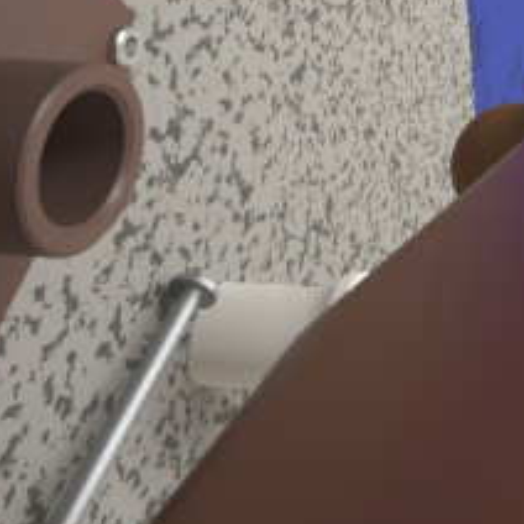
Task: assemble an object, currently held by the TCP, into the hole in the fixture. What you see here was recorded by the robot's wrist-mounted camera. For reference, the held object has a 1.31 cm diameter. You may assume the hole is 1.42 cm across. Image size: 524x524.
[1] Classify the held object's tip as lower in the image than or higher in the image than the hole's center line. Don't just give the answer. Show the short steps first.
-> Tip at (453, 164), hole at (89, 158)
Gap along the axis ≈ 38.7 mm
Pushed straight in, it lands at (104, 147)
Its miss has a component of 11.5 px up in the image
Scale that way ≈ 9.73 px/mm
Offset = 11.5 / 9.73 = 1.2 mm
=> Higher

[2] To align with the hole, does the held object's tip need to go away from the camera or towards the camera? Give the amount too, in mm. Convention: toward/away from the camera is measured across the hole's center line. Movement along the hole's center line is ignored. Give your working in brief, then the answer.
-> Tip at (453, 164), hole at (89, 158)
Gap along the axis ≈ 38.7 mm
Pushed straight in, it lands at (104, 147)
Its miss has a component of 12.7 px away from the camera
Scale that way ≈ 5.73 px/mm
Offset = 12.7 / 5.73 = 2.2 mm
=> 2.2 mm towards
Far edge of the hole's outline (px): (128, 159)
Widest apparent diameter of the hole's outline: 141 px
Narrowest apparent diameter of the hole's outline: 81 px
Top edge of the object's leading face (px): (454, 151)
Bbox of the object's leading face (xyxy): [449, 151, 456, 176]
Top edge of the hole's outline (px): (103, 91)
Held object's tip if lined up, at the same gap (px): (446, 175)
